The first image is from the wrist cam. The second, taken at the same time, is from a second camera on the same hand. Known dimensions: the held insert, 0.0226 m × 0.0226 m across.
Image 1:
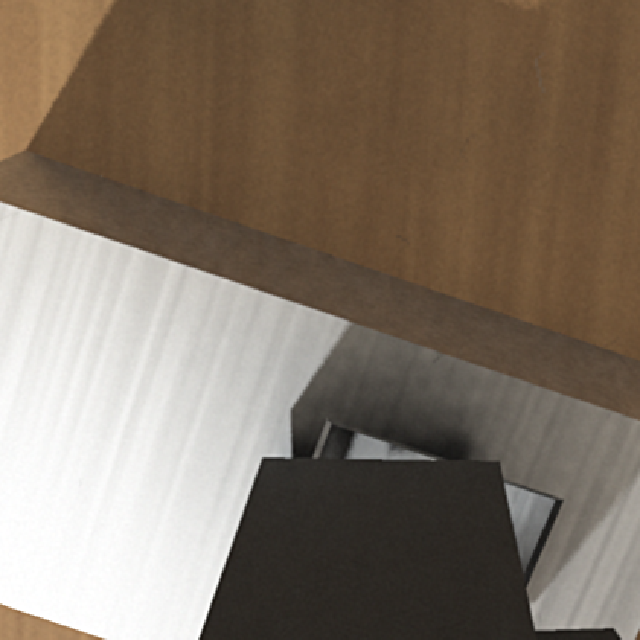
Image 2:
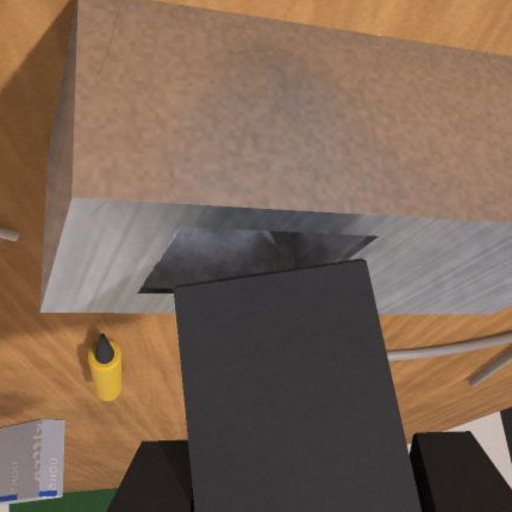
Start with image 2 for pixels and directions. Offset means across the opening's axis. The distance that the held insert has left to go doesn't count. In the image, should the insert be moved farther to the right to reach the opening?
No
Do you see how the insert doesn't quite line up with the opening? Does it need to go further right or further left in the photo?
It needs to go further left.
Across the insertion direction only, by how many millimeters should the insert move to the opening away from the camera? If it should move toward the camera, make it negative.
-2.0 mm
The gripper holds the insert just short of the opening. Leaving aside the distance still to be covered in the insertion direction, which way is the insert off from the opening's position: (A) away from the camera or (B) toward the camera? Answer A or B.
A
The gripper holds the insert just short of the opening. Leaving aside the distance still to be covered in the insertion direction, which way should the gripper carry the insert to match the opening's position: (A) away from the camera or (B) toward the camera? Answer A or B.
B
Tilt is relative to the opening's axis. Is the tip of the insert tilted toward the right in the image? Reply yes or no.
no
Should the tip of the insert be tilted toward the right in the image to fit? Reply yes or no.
yes
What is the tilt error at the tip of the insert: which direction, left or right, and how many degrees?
Left, 3°
